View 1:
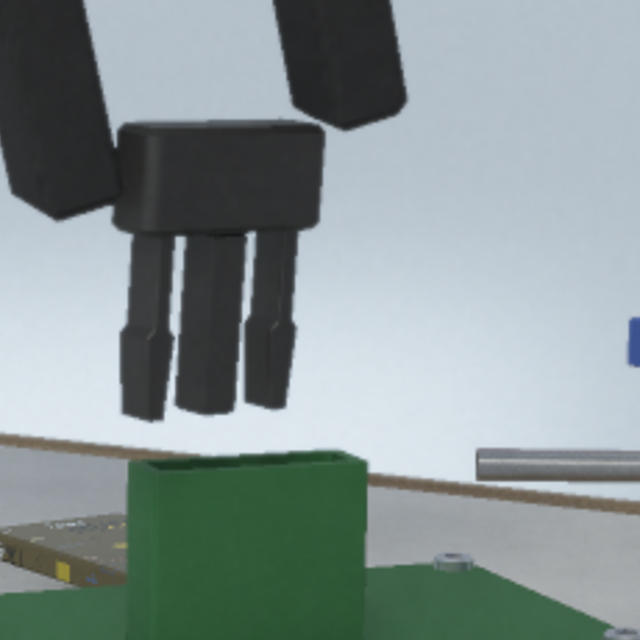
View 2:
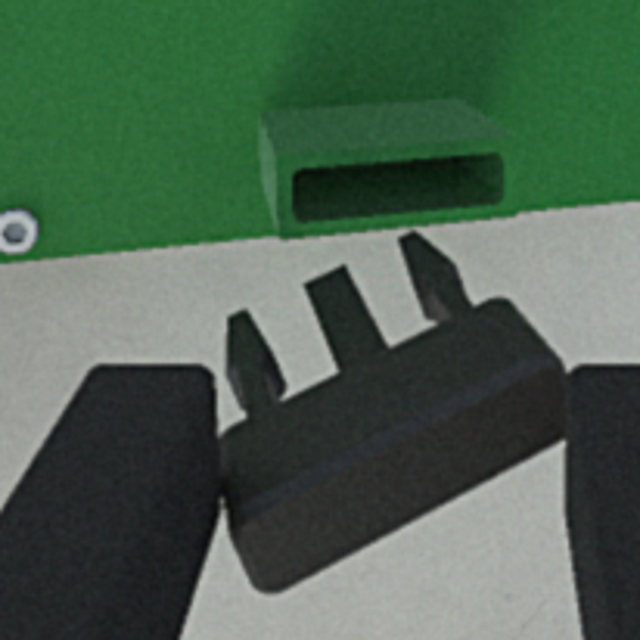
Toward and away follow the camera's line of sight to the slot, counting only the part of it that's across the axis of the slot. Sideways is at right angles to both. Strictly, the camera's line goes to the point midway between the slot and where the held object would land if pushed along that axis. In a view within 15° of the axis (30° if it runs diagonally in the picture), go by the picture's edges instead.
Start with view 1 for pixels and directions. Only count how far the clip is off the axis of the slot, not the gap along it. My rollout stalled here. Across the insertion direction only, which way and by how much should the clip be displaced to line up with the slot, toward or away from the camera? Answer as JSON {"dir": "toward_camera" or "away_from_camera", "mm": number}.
{"dir": "away_from_camera", "mm": 14}
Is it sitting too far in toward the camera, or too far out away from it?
Too far in toward the camera
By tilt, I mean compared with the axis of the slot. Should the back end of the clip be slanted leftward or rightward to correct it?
It should be slanted leftward.
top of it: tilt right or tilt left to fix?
left
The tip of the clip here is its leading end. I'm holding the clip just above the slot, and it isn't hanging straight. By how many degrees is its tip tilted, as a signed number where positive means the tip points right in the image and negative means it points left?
-3°
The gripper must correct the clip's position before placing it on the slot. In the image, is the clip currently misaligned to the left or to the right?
To the left
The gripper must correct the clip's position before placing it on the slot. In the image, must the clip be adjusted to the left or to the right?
To the right
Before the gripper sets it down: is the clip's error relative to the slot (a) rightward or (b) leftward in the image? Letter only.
b
